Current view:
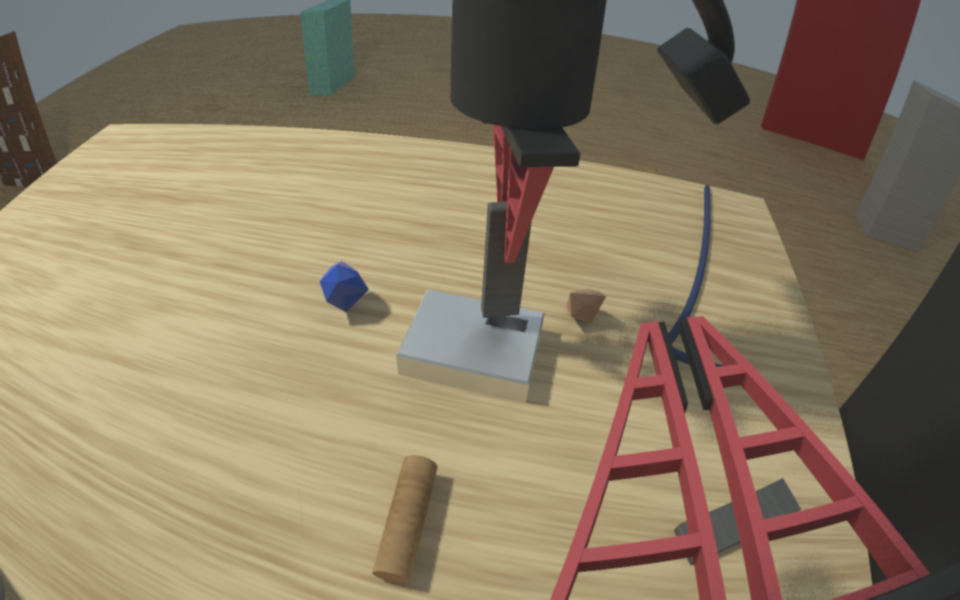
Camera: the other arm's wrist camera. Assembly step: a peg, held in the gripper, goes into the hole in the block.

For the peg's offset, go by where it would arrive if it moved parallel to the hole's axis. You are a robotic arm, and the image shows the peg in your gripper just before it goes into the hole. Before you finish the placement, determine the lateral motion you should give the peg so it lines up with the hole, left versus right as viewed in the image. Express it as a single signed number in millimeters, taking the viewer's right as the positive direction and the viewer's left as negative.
+4.4 mm
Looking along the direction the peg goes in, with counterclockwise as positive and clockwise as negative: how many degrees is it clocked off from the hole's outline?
23.0°
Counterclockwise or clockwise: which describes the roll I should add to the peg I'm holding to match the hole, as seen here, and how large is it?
Clockwise, 23.0°.
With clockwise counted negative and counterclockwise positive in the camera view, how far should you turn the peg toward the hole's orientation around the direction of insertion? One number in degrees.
-23.0°
